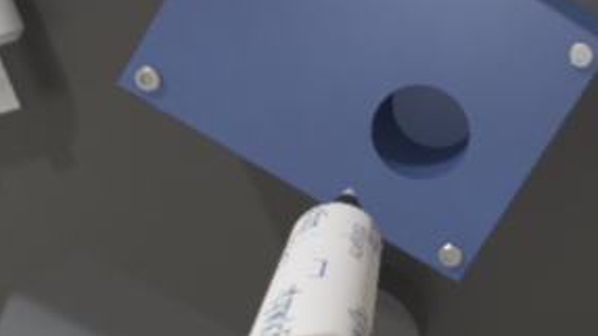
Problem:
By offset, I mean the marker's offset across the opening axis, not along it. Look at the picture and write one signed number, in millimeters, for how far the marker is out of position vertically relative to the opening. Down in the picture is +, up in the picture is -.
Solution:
+10.7 mm

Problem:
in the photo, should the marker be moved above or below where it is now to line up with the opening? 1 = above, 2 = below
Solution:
1

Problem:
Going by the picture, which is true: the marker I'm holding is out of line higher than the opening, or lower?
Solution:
lower

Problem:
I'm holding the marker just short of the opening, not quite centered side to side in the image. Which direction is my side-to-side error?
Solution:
Leftward.

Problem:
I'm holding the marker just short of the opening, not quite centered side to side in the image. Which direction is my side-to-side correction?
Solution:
Rightward.

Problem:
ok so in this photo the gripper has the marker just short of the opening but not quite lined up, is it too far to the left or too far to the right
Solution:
too far to the left

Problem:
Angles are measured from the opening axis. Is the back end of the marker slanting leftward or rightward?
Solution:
It slants rightward.

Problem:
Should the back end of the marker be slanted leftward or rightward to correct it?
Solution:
It should be slanted leftward.
